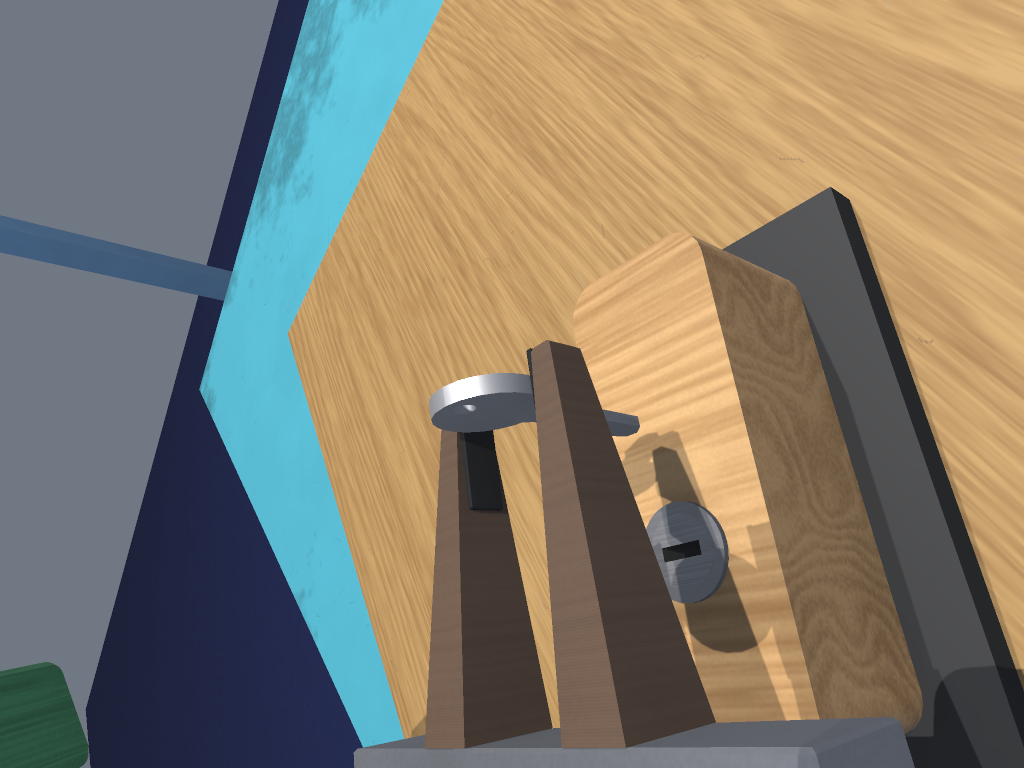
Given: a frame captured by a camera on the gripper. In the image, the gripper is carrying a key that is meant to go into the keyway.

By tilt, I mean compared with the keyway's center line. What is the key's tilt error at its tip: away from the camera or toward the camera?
The tip is off by 7° away from the camera.
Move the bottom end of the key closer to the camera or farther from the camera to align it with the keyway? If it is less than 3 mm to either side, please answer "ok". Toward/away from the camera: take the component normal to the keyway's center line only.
closer
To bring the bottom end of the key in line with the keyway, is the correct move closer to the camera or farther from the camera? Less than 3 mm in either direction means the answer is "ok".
closer
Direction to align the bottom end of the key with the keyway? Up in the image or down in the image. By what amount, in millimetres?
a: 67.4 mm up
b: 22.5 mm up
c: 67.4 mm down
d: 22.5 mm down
d
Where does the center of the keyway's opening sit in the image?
[681, 551]
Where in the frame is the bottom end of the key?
[630, 429]
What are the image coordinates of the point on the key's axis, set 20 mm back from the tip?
[566, 418]
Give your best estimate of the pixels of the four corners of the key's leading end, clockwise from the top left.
[624, 426], [634, 422], [636, 432], [627, 436]
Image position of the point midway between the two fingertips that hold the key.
[506, 375]
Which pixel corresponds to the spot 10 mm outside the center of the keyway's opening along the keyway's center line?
[647, 551]
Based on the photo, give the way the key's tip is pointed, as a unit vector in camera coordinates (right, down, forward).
[0.69, 0.15, 0.71]
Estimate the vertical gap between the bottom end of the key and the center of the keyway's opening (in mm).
5.2
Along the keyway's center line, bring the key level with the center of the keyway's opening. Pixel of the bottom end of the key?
[647, 432]
